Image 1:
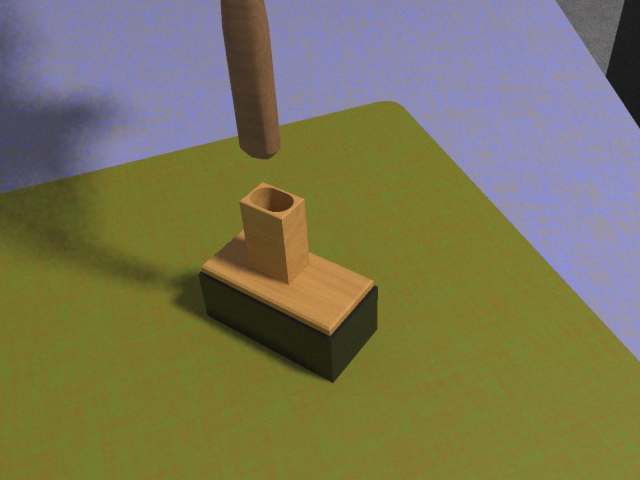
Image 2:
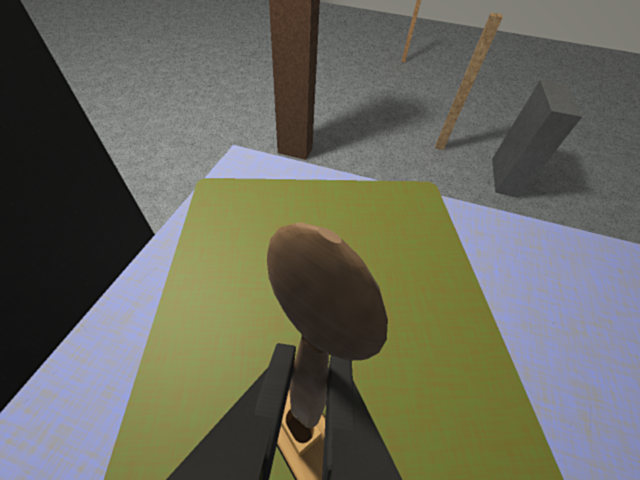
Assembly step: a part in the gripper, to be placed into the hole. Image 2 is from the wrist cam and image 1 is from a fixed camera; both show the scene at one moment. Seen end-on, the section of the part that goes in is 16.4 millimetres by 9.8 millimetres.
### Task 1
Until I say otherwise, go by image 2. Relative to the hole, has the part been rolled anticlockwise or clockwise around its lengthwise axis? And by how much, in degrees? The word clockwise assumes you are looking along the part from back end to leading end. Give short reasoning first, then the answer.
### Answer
Across its leading end, its midline runs from [297, 406] to [312, 420]
Matched to the hole, that would run from [299, 404] to [310, 422]
So it's rolled about 16° anticlockwise
Answer: Anticlockwise, 16°
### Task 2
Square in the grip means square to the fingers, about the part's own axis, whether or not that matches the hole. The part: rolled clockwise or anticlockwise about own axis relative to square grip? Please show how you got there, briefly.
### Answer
Across its leading end, its midline runs from [297, 406] to [312, 420]
Square in the fingers, that would run from [295, 411] to [314, 414]
So it's rolled about 30° clockwise
Answer: Clockwise
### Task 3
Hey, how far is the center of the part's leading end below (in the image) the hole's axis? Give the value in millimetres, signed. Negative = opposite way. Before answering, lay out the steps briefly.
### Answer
Leading end at [305, 413], hole at [299, 424]
Gap along the axis ≈ 24.3 mm
Pushed straight in, it lands at [304, 420]
Its miss has a component of 3.8 px toward the top of the picture
Scale that way ≈ 2.02 px/mm
Offset = 3.8 / 2.02 = 1.9 mm
Answer: -1.9
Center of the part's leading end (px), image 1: [261, 154]
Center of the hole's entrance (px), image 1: [271, 199]
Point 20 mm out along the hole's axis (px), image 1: [267, 159]
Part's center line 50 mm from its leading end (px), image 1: [246, 31]
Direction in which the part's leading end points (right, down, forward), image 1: [0.05, 0.75, 0.66]
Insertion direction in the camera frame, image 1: [0.05, 0.75, 0.66]
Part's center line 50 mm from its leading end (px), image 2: [308, 391]
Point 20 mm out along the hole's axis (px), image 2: [300, 418]
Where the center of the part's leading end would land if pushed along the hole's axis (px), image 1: [267, 203]
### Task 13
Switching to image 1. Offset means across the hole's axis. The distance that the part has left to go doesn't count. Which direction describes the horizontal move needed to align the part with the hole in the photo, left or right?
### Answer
Right
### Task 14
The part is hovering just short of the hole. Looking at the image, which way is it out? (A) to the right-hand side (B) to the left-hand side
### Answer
B
